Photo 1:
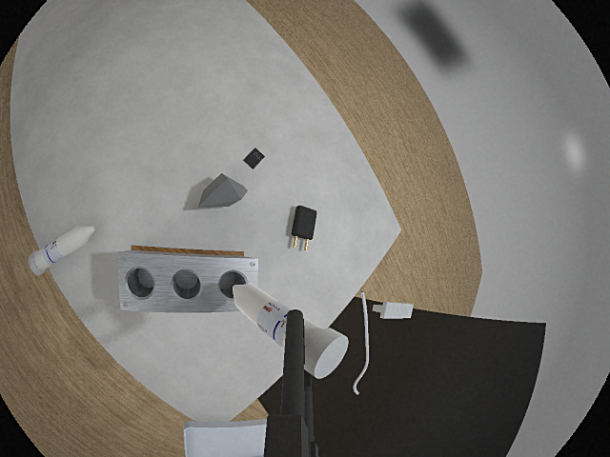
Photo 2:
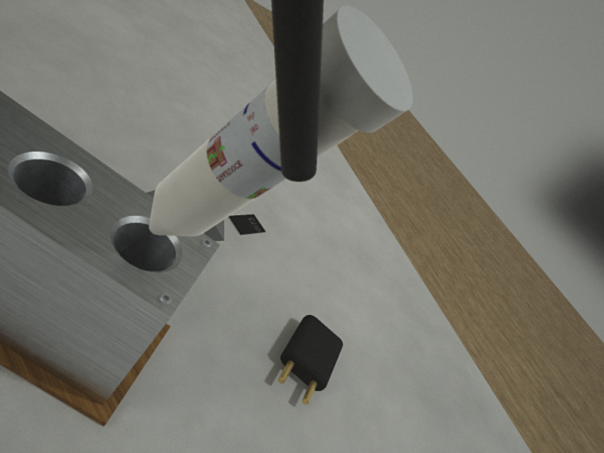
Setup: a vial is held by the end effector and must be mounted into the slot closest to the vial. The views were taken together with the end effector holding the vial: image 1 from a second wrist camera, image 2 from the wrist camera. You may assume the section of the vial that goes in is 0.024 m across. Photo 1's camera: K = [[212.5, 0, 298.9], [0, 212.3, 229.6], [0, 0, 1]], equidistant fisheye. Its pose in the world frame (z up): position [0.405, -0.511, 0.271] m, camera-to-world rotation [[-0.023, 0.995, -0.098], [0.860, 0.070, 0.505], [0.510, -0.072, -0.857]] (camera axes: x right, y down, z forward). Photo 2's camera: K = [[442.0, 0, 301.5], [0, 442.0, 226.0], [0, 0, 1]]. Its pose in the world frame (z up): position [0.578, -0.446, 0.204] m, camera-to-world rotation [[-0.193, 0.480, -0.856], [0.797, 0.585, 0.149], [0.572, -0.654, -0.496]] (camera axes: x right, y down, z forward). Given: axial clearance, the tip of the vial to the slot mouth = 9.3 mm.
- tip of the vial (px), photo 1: (235, 287)
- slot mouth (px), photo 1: (233, 285)
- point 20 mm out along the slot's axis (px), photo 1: (238, 289)
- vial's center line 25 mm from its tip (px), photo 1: (249, 299)
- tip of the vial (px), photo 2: (156, 227)
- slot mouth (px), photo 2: (148, 243)
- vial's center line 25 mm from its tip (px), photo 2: (189, 202)
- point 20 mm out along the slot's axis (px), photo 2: (168, 210)
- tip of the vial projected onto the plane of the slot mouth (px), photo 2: (146, 242)
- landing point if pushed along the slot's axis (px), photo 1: (233, 285)
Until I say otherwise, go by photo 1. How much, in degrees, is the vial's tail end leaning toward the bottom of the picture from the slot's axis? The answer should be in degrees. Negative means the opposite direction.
13
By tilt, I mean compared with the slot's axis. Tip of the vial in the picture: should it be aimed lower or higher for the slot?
lower
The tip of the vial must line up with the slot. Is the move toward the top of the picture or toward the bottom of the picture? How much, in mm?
0.2 mm up
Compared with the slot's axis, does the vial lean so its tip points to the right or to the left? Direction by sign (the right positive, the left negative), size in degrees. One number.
-13
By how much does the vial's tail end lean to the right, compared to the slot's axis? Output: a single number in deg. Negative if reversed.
13
